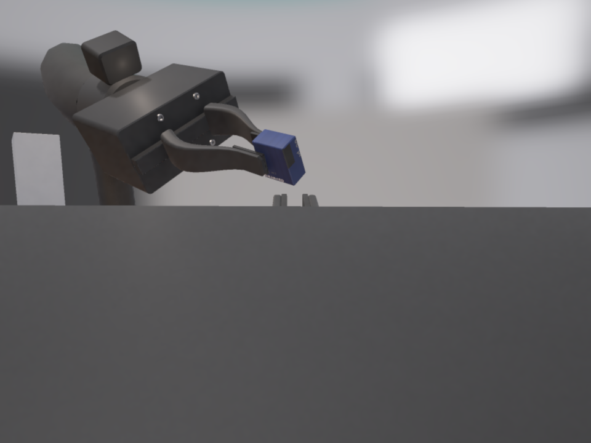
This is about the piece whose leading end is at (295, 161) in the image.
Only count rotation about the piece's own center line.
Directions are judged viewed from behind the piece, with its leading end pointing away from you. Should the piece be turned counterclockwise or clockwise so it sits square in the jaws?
Counterclockwise
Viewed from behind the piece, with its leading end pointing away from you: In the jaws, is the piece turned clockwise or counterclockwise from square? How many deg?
Clockwise, 7°
